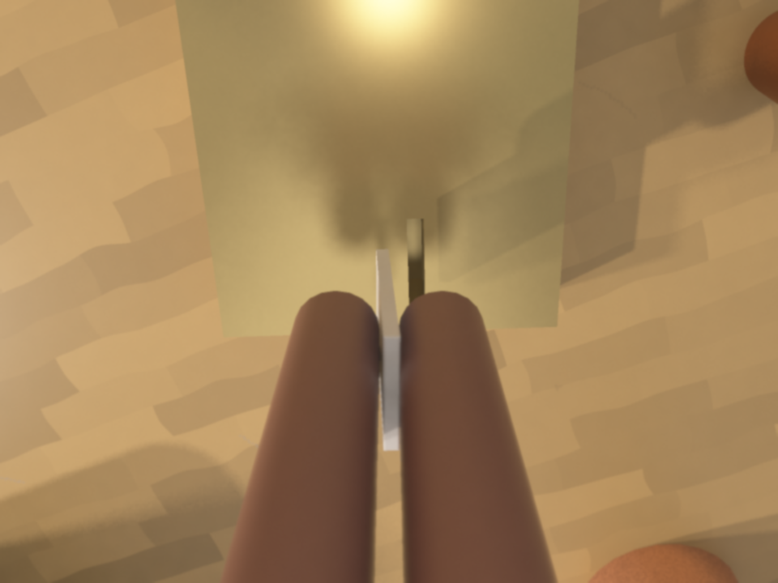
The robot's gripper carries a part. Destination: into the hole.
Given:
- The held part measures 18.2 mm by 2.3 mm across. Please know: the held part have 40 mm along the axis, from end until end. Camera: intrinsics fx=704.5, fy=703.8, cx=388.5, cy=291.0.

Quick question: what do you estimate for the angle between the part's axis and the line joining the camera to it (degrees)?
21
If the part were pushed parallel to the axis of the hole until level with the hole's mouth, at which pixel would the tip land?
(382, 273)
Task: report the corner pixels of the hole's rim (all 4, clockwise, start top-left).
(406, 218), (424, 218), (425, 306), (408, 307)
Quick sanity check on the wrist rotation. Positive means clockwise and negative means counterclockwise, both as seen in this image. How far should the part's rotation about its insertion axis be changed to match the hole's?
-2°
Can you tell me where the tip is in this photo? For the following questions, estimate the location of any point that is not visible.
(382, 293)
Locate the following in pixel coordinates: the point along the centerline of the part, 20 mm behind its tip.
(386, 337)
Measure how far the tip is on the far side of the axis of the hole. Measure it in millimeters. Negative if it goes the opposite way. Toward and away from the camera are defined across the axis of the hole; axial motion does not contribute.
1.9
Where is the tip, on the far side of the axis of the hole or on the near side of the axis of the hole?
Far side
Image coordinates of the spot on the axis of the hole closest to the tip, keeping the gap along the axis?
(418, 283)
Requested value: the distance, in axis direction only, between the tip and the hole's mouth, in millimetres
10.5
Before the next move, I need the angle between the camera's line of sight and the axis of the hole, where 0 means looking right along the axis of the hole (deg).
21
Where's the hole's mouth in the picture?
(416, 263)
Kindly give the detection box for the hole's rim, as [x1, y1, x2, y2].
[406, 218, 425, 307]
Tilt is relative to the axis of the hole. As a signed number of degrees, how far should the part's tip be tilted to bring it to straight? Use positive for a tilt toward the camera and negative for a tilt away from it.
+2°
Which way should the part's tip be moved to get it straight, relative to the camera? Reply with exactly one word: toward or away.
toward
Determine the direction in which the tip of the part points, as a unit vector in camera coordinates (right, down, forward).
[-0.04, -0.36, 0.93]
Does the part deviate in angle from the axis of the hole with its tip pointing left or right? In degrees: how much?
2° left
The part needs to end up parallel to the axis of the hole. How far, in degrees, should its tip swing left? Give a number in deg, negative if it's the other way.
-2
